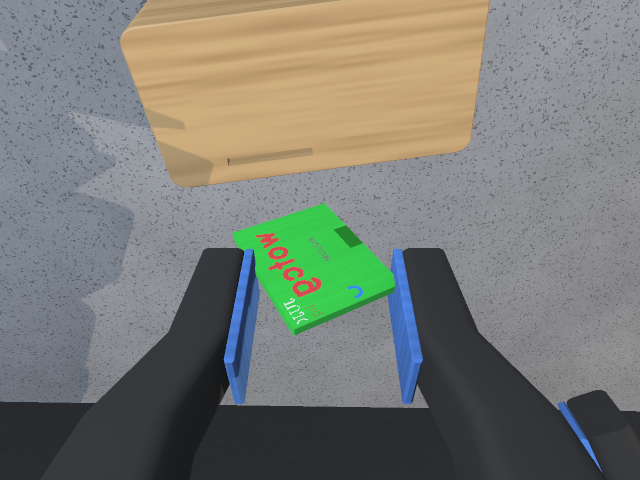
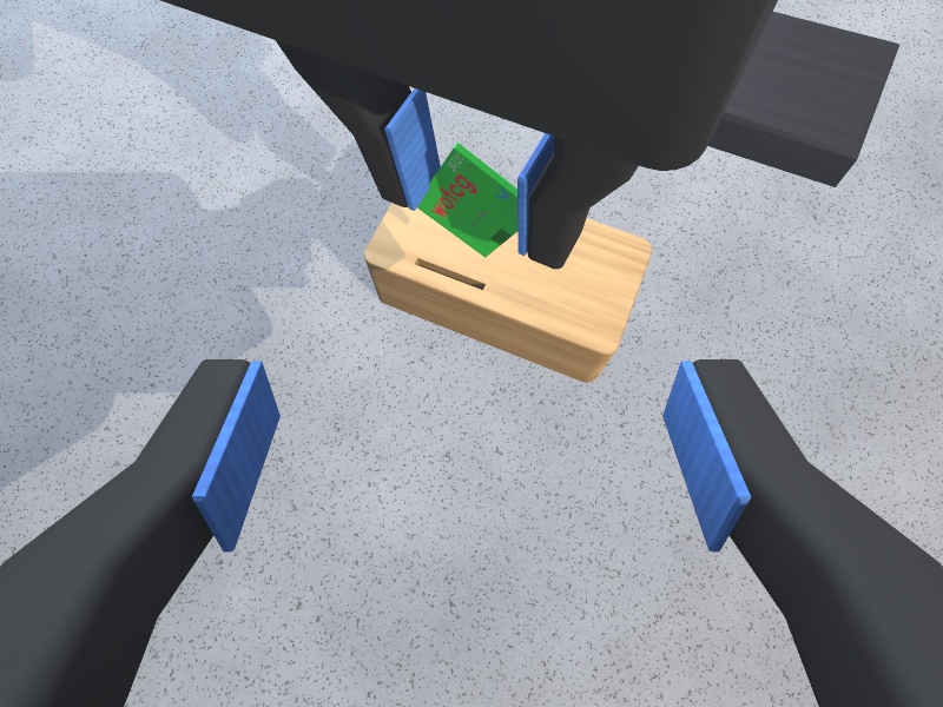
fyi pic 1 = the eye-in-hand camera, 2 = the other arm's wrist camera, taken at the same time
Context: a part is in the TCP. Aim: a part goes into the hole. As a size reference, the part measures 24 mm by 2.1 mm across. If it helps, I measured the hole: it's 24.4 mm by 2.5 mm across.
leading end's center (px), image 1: [280, 220]
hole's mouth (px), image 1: [270, 156]
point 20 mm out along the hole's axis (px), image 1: [270, 197]
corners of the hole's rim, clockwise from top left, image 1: [226, 158], [311, 147], [312, 155], [228, 166]
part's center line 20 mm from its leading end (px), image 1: [320, 270]
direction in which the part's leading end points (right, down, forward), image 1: [-0.48, -0.56, 0.67]
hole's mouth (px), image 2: [449, 274]
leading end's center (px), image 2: [452, 229]
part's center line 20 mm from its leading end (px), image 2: [479, 200]
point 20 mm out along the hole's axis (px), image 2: [447, 241]
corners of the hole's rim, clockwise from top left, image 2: [417, 258], [485, 283], [482, 290], [414, 264]
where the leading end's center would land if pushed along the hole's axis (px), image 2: [454, 278]
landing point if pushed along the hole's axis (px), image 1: [277, 158]

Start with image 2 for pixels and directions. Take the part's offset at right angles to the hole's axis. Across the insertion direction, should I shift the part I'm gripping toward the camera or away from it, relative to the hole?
I should shift it away from the camera.

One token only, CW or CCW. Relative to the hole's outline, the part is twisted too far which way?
CW

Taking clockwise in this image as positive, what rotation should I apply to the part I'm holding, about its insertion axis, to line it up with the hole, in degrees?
-5.3°

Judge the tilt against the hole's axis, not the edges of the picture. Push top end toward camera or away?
away

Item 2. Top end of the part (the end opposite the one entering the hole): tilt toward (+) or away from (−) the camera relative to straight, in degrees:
11.9°

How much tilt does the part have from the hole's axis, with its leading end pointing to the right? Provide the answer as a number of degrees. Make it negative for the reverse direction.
-20.3

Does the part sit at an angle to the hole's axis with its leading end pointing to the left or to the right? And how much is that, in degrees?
20.3° left

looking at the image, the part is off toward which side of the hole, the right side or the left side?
the right side

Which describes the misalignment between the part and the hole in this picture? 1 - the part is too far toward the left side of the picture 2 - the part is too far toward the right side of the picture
2

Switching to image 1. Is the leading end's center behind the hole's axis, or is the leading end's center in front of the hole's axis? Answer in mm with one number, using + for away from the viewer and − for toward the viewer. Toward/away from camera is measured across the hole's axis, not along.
+0.5
